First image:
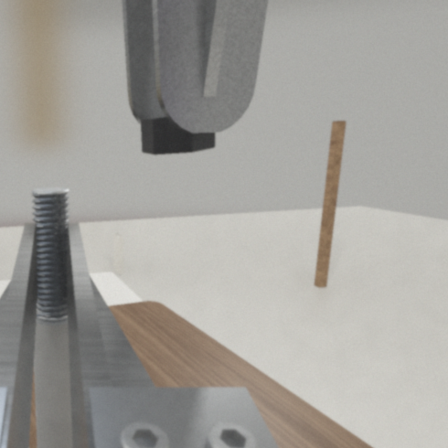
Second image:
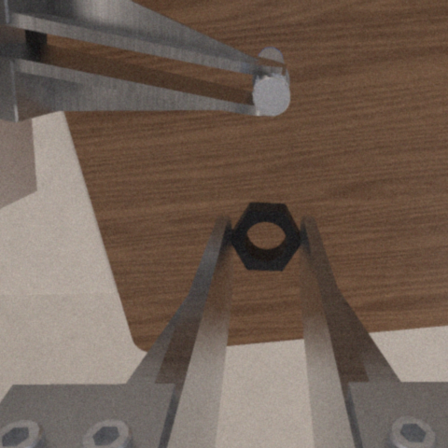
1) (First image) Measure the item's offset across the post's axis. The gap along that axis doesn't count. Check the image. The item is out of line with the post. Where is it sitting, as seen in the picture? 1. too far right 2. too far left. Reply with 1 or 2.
1

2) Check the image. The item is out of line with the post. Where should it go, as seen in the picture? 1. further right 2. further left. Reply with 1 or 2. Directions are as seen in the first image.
2

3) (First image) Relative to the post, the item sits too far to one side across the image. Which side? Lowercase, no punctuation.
right

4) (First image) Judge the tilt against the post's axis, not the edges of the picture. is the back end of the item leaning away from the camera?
no

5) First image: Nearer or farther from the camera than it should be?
farther

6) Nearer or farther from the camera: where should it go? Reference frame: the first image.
nearer

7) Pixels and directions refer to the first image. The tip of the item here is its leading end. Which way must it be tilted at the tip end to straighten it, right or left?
left
